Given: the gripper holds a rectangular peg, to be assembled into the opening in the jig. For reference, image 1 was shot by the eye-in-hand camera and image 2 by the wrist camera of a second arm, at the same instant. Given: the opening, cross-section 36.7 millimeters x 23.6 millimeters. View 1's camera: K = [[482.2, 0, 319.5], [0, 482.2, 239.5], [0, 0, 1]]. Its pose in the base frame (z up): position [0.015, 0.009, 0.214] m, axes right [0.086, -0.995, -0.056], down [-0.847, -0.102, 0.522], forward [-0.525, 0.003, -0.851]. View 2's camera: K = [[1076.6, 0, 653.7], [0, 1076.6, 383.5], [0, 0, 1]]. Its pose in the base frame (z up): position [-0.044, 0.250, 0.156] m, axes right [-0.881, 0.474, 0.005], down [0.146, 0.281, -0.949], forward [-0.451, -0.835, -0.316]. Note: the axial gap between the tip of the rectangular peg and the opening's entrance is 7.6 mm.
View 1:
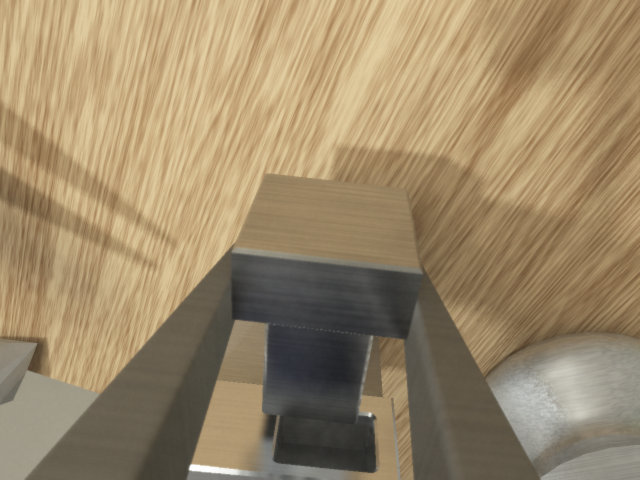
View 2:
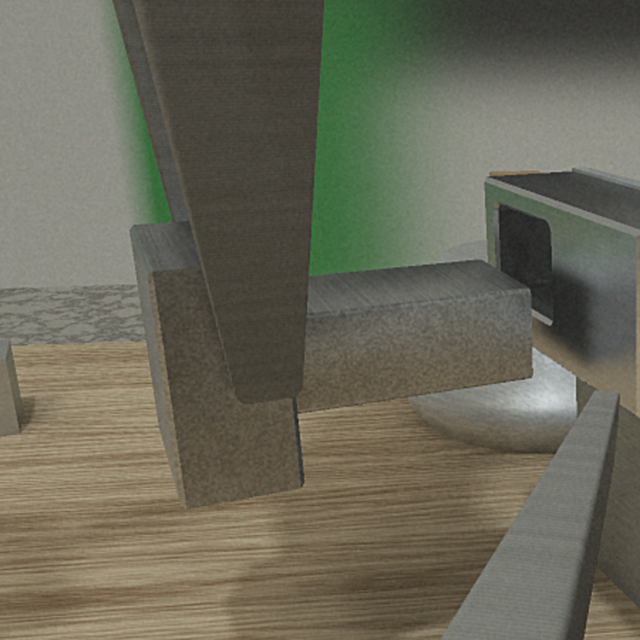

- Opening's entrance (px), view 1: (326, 436)
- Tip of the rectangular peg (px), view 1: (311, 395)
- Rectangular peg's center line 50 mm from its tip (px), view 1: (323, 292)
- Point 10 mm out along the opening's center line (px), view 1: (328, 418)
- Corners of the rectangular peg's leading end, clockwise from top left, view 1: (271, 368), (357, 378), (357, 425), (261, 413)
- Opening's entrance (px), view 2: (521, 260)
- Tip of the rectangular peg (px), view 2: (505, 316)
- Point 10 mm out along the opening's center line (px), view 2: (484, 264)
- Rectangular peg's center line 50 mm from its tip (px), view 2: (296, 342)
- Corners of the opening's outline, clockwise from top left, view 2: (494, 203), (549, 225), (551, 323), (498, 291)
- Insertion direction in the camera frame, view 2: [0.88, -0.15, 0.45]
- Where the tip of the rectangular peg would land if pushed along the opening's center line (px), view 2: (533, 312)
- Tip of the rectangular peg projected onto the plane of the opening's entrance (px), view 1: (310, 408)
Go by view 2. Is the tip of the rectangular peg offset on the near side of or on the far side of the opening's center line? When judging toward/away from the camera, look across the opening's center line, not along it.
Near side
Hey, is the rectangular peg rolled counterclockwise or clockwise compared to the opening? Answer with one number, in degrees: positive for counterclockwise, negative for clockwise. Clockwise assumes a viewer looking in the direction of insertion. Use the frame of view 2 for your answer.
-1
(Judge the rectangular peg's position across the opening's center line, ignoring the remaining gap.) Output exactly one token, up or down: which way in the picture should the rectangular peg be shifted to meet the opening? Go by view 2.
up
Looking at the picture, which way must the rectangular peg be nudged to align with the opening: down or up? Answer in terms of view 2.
Up
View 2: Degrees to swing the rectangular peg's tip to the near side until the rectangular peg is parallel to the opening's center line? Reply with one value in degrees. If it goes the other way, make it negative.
0
